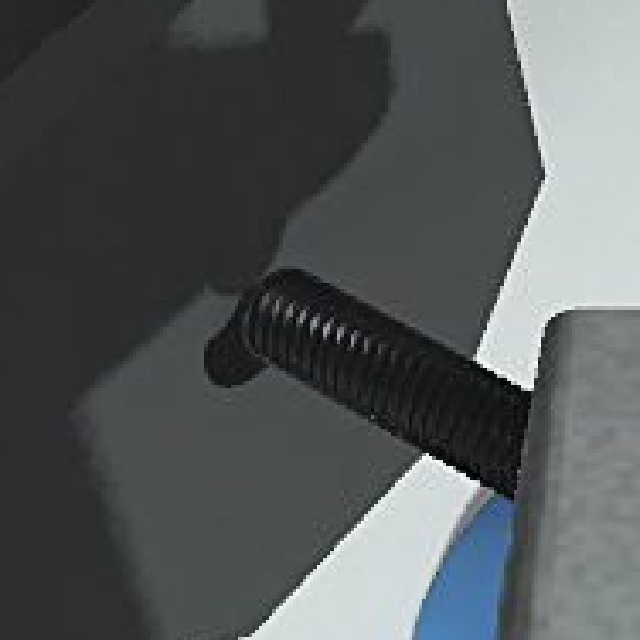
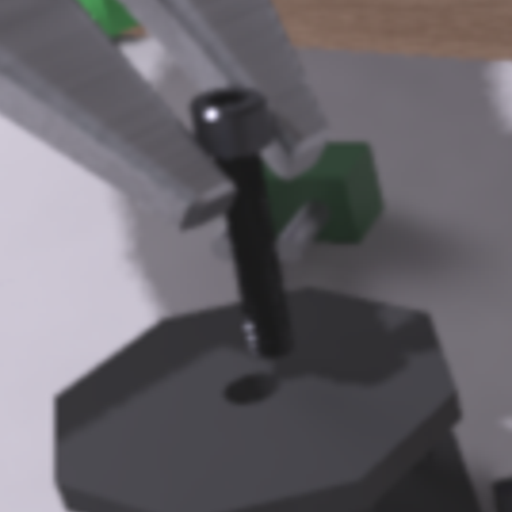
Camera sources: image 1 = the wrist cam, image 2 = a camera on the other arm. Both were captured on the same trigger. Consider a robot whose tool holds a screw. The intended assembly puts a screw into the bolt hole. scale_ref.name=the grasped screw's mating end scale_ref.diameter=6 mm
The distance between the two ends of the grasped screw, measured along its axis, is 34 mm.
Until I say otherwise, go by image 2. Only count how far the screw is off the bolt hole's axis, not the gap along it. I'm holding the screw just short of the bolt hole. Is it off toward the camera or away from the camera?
It's off away from the camera.
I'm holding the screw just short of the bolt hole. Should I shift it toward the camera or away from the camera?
I should shift it toward the camera.
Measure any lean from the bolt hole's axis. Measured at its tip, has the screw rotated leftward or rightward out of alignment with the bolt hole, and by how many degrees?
Leftward, 5.0°
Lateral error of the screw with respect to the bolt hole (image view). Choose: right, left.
Right
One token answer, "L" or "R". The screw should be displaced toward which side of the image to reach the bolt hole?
L
